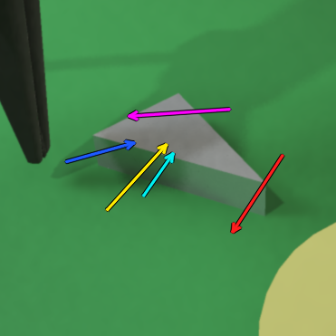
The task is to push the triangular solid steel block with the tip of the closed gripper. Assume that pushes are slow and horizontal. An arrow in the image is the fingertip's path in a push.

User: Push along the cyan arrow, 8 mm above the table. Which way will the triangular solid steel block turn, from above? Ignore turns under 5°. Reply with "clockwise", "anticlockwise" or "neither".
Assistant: neither
